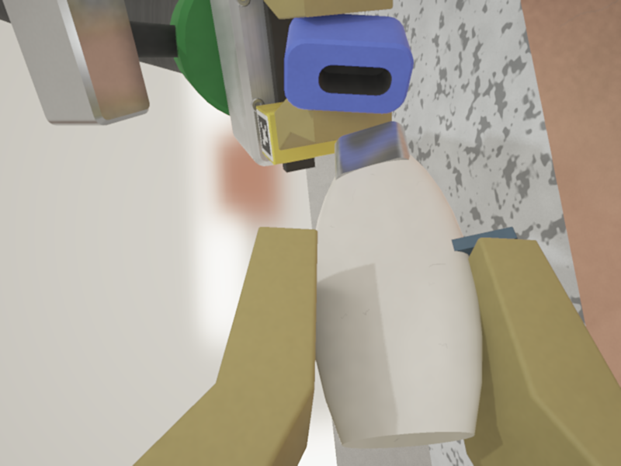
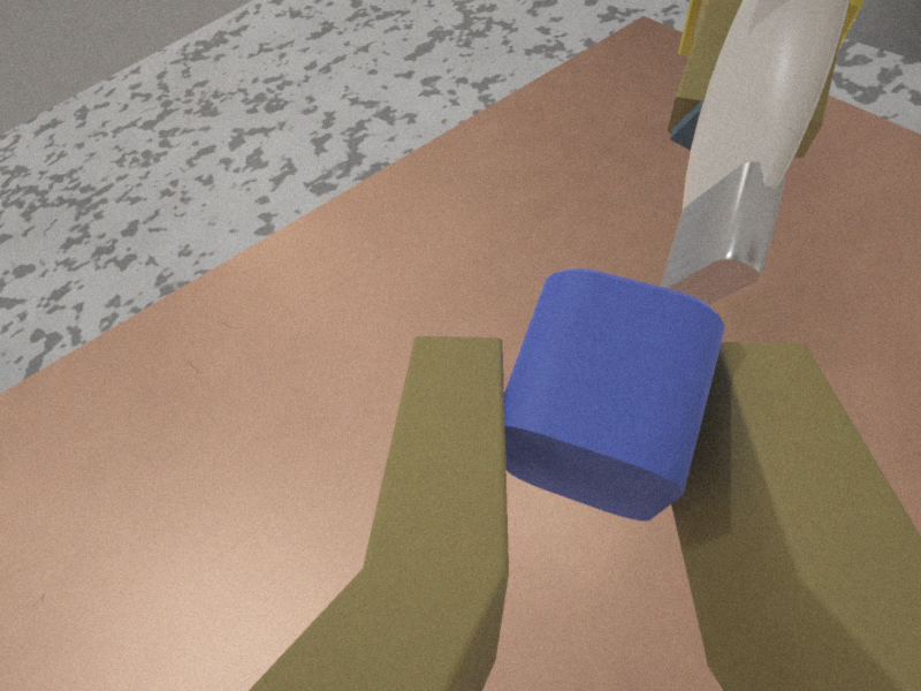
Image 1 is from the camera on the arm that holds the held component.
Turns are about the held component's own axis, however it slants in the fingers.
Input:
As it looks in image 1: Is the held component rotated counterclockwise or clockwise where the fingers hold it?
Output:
Counterclockwise

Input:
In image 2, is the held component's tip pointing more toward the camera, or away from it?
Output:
Toward

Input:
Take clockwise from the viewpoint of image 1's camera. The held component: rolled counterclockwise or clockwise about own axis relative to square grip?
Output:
Counterclockwise

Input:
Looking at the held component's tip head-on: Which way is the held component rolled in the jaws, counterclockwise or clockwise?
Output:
Clockwise

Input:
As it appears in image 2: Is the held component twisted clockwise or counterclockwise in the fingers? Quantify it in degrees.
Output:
23.7° clockwise

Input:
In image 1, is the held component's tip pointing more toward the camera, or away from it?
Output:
Away
